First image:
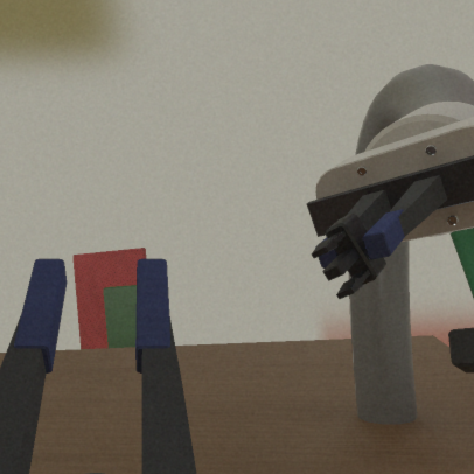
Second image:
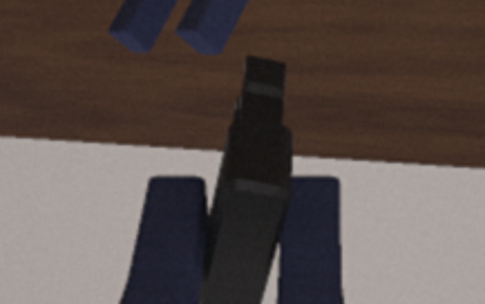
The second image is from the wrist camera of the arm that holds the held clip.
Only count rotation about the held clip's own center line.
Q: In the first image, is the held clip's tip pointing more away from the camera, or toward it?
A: Toward
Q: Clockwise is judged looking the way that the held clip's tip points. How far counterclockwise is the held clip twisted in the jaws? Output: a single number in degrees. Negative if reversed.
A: -14
